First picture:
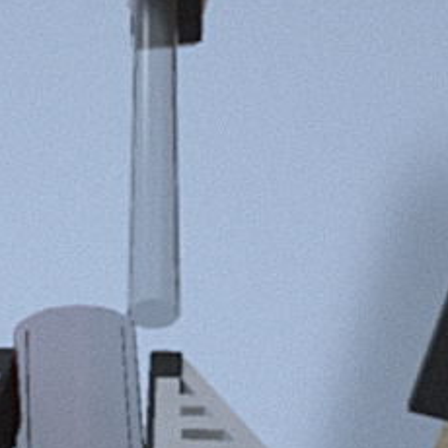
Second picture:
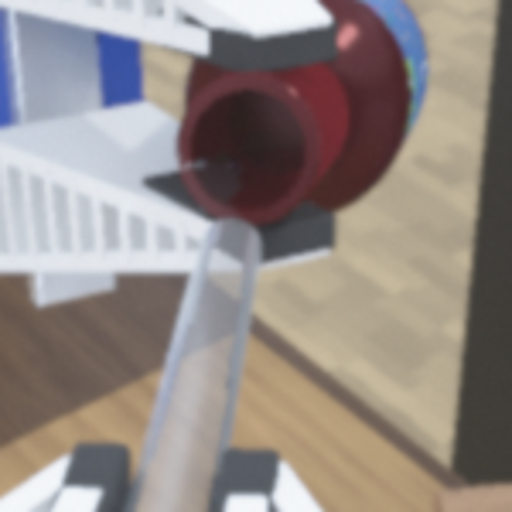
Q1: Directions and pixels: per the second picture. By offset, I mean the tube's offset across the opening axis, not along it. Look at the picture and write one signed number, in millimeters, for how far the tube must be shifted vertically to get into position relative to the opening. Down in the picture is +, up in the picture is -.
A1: -13.8 mm
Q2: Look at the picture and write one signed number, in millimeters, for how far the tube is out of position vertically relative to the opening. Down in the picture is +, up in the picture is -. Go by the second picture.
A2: +13.8 mm
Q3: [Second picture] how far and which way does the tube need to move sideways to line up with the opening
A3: 1.7 mm right
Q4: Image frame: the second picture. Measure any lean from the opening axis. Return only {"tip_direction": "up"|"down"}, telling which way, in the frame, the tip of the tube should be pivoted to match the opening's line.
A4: {"tip_direction": "down"}
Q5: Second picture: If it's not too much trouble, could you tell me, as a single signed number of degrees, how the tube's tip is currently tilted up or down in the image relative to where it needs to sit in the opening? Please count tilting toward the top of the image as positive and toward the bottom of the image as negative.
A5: +4.1°
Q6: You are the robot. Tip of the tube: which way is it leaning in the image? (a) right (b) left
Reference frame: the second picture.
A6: b
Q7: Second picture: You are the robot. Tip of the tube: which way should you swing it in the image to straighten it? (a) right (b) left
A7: a
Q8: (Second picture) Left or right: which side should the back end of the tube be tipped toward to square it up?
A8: Left
